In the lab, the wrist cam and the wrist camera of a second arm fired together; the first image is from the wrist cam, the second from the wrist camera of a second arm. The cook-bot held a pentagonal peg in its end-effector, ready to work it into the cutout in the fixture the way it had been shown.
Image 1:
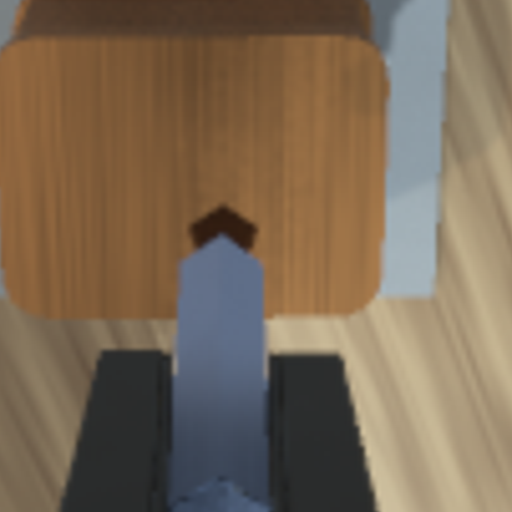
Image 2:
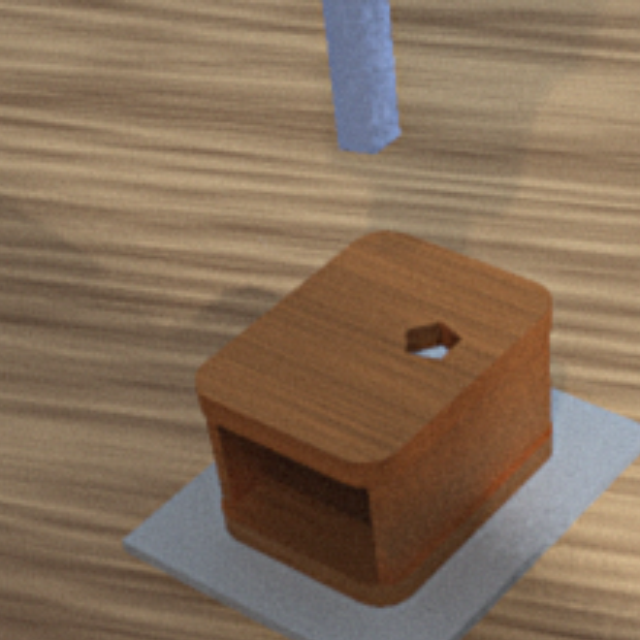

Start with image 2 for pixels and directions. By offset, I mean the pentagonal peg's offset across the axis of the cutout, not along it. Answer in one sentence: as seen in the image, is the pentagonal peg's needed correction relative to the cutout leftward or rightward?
Its needed correction is rightward.
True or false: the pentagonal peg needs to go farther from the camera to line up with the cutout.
False
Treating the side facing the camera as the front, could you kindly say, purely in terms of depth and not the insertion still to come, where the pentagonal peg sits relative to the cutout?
Behind it
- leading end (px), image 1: (221, 273)
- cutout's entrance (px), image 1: (223, 238)
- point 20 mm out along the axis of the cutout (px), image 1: (223, 287)
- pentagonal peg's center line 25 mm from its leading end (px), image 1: (220, 351)
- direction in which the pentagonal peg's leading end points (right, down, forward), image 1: [0.02, -0.40, 0.92]
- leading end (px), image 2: (366, 138)
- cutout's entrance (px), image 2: (430, 340)
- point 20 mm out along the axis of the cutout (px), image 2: (424, 254)
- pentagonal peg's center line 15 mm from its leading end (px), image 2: (359, 60)
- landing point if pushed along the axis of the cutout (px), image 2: (385, 322)
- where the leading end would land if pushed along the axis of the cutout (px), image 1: (222, 173)
